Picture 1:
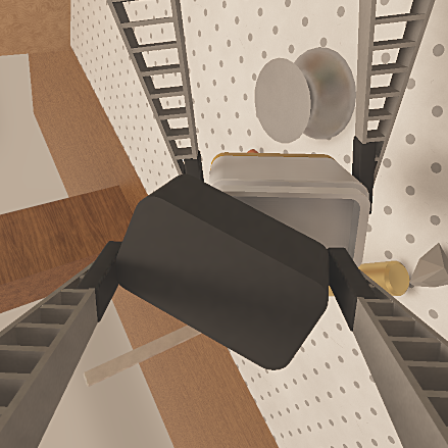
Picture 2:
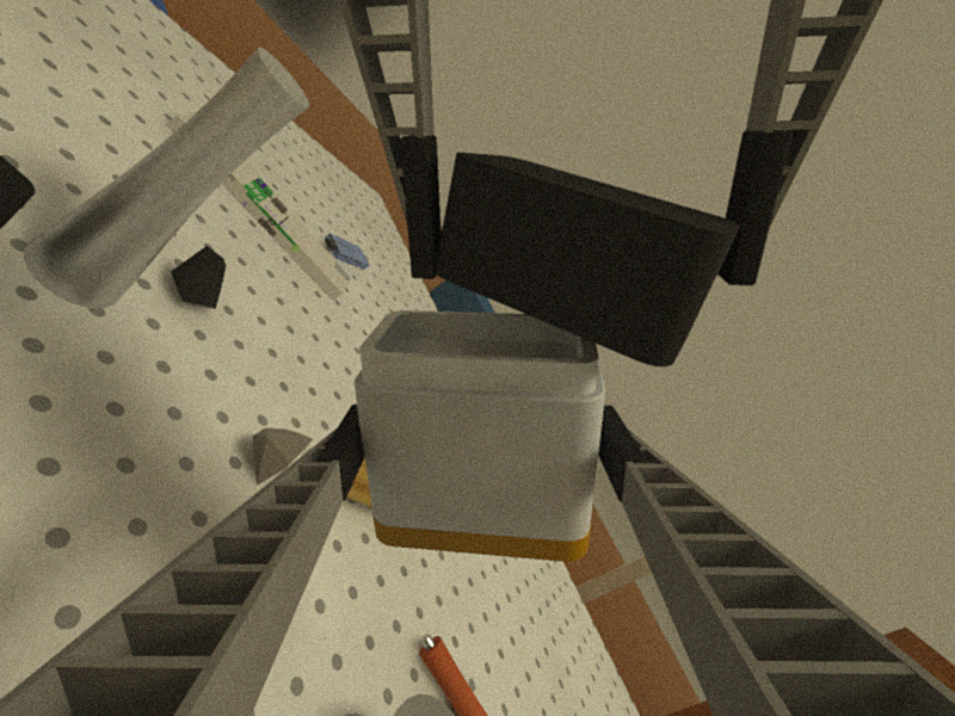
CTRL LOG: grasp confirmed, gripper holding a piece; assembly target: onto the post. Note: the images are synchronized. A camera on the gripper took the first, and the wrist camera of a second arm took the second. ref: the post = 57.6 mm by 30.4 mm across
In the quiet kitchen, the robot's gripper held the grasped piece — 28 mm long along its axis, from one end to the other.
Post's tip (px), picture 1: (288, 231)
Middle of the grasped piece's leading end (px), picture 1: (234, 248)
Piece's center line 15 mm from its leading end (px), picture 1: (224, 266)
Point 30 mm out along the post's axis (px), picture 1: (301, 268)
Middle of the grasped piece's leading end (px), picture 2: (560, 301)
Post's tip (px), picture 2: (481, 333)
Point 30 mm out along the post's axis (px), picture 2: (479, 214)
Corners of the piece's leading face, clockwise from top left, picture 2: (423, 271), (489, 253), (691, 330), (667, 374)
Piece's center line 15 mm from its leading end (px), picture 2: (579, 244)
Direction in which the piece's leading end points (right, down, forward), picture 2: [-0.22, 0.86, 0.46]
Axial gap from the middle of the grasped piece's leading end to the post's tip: 0.008 m
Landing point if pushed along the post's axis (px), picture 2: (558, 330)
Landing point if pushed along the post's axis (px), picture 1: (234, 239)
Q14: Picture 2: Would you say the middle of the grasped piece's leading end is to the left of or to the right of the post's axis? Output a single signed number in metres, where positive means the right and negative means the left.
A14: 0.020
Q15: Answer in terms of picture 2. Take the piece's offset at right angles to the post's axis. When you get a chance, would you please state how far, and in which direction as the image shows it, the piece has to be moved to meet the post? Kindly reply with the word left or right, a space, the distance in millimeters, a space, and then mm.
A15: left 20 mm
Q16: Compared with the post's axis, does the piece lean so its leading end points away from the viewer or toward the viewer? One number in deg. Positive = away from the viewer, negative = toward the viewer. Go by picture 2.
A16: 1
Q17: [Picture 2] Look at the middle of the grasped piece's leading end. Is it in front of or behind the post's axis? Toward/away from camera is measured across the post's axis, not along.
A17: Behind
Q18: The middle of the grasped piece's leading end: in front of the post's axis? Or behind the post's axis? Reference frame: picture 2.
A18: Behind
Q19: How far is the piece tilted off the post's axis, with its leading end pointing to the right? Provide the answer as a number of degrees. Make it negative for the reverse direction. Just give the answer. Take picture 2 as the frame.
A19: -14
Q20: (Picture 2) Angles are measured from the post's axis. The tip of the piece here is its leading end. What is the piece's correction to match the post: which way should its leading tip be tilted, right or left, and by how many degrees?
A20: Right, 14 degrees
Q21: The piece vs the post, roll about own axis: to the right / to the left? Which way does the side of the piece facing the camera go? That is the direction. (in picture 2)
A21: Left
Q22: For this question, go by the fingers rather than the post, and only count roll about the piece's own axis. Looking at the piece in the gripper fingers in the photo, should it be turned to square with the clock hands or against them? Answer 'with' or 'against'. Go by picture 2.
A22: against
